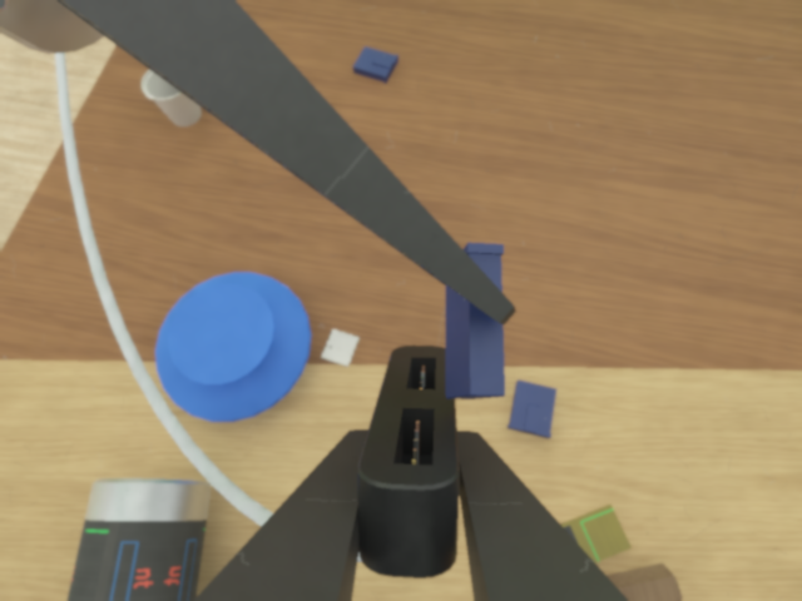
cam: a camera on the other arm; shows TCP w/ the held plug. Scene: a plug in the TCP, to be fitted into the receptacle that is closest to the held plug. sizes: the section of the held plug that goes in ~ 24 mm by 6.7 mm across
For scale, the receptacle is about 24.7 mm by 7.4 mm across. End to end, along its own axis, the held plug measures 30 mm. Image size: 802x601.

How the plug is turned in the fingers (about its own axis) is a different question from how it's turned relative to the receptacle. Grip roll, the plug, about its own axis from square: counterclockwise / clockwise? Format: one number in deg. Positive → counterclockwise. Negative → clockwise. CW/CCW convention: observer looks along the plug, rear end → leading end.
-1
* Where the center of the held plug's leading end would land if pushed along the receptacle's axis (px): (471, 429)
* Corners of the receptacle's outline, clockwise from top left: (402, 407), (434, 408), (432, 465), (393, 463)
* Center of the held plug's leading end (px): (472, 397)
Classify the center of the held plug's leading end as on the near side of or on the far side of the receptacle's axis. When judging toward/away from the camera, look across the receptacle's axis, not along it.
Far side
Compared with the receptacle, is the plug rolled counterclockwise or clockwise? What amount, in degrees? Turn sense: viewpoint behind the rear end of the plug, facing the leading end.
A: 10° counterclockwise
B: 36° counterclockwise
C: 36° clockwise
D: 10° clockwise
A
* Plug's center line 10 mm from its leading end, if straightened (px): (473, 352)
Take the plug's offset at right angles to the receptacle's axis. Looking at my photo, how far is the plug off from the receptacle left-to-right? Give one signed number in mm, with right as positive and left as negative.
+12 mm
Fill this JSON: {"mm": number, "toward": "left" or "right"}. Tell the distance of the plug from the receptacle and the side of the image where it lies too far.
{"mm": 12, "toward": "right"}
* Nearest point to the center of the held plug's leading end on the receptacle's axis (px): (416, 401)
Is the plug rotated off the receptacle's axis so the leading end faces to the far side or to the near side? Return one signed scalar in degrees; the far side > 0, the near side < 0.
-25
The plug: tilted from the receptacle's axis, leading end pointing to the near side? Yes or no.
Yes
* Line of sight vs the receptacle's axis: 63°
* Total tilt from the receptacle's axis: 25°
